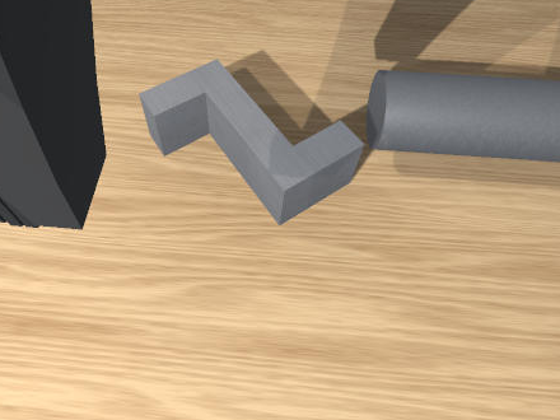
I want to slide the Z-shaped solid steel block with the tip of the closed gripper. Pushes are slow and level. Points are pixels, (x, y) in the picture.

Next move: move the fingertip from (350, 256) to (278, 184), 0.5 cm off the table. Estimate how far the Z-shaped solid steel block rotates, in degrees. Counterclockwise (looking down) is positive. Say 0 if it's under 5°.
0
